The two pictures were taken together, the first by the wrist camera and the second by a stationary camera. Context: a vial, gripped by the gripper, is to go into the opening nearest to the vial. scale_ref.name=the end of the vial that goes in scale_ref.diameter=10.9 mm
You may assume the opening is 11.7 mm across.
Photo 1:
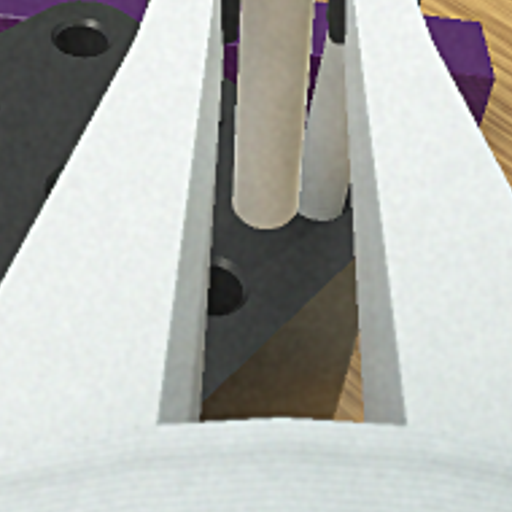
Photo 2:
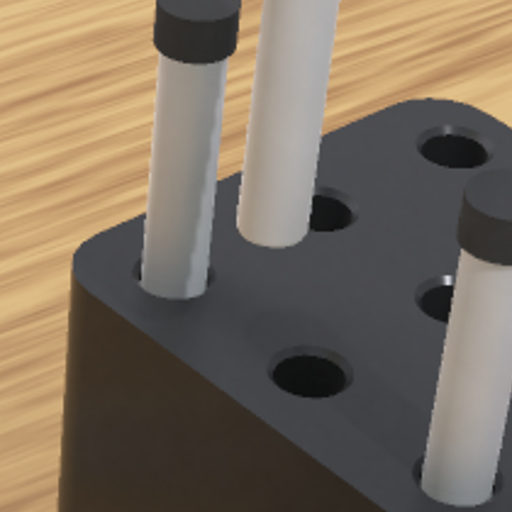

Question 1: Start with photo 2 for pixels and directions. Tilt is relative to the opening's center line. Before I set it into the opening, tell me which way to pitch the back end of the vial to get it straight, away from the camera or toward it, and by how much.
Toward the camera by 7°

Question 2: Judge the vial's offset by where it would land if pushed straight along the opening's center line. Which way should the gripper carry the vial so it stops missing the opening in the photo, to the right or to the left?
It should carry it to the right.

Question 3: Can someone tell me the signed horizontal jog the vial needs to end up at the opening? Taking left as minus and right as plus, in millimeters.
+8.7 mm

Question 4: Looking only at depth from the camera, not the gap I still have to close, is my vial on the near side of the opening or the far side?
It's on the near side.
